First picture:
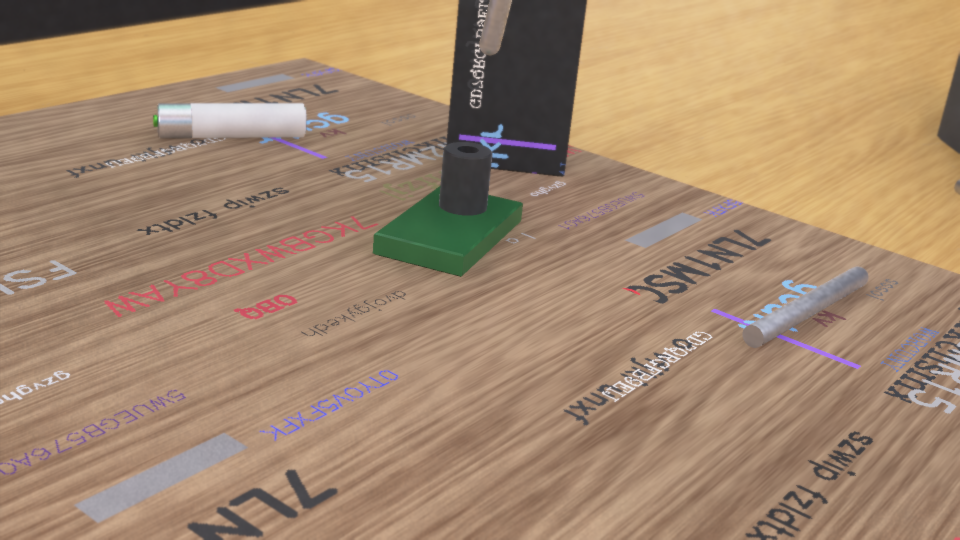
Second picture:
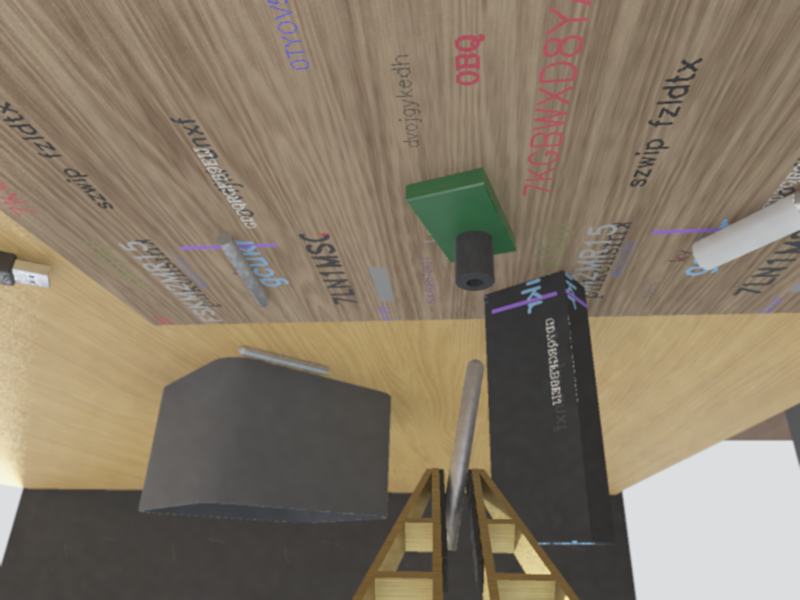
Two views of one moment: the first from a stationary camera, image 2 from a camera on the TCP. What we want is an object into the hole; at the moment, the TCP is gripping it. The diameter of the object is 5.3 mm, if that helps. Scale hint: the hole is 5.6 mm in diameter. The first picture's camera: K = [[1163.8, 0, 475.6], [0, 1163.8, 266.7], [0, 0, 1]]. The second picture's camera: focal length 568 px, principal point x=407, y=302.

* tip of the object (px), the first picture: x=487, y=54
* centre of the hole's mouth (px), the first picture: x=468, y=149
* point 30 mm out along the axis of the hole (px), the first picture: x=478, y=34
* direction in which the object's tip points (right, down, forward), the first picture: [-0.23, 0.83, 0.51]
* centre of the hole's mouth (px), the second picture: x=475, y=282
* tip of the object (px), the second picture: x=476, y=359
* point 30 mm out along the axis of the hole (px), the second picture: x=477, y=372
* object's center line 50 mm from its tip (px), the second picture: x=449, y=530
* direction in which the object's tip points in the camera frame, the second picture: [0.20, -0.90, 0.39]
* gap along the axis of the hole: 25 mm
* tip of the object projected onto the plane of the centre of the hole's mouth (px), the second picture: x=474, y=288
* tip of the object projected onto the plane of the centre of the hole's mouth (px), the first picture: x=478, y=146
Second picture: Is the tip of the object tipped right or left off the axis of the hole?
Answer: right
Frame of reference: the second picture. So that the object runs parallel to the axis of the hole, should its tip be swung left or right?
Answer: left
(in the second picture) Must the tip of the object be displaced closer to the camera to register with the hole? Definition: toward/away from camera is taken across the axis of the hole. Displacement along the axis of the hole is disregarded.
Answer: yes
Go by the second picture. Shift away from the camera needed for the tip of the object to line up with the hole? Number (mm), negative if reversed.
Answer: -4
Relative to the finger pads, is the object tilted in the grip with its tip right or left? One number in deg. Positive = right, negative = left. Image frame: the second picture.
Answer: 11
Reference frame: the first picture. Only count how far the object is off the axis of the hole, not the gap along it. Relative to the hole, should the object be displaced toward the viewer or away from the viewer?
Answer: Toward the viewer
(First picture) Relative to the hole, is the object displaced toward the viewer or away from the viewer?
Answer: Away from the viewer
